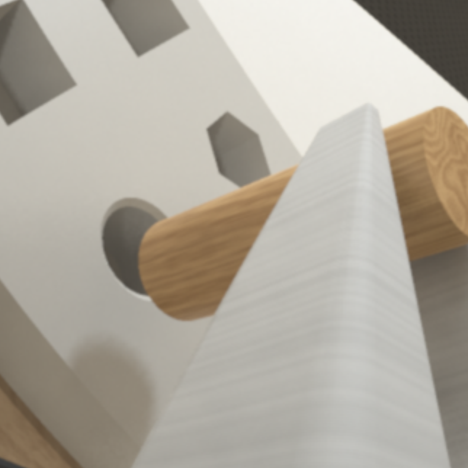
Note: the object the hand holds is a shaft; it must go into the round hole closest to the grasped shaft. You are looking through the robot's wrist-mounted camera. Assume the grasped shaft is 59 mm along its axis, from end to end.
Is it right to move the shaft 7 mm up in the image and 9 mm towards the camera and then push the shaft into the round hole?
Not yet. That move goes the wrong way. Tilt the shaft's back end 4° up in the image and 4° away from the camera, pivoting on its leading end. Move the shaft 7 mm up in the image and 9 mm away from the camera. Then slide it straight in.
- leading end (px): (180, 269)
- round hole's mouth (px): (144, 248)
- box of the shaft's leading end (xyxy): [138, 219, 218, 321]
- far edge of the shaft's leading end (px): (213, 252)
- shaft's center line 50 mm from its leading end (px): (409, 190)
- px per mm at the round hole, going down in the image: 4.9
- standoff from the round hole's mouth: 15 mm
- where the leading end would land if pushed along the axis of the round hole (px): (131, 292)
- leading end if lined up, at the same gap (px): (192, 223)
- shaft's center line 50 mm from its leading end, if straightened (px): (408, 160)
